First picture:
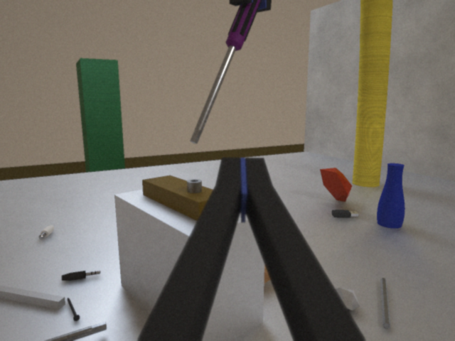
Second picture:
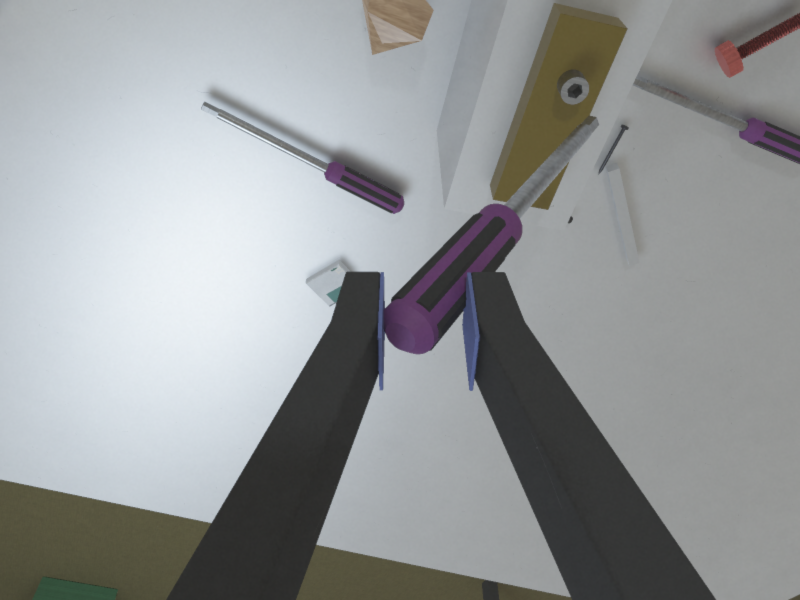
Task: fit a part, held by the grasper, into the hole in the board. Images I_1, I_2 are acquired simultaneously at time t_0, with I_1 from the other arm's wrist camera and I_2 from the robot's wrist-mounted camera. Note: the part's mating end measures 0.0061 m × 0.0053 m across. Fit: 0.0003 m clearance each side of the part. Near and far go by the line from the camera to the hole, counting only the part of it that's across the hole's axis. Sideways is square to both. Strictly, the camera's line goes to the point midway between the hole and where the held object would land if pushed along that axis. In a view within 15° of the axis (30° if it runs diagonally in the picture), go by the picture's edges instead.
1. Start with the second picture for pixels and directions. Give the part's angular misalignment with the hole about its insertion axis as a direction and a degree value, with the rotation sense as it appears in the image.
anticlockwise 11.8 deg
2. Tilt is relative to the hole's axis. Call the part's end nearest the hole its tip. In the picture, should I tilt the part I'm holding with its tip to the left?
Yes
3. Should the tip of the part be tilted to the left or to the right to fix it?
The tip should be tilted to the left.
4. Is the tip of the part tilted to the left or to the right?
The tip is tilted to the right.
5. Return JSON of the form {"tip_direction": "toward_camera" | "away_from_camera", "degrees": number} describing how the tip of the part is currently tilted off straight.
{"tip_direction": "away_from_camera", "degrees": 21.3}
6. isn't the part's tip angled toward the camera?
no
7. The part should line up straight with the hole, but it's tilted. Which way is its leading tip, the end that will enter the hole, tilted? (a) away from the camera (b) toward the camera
a
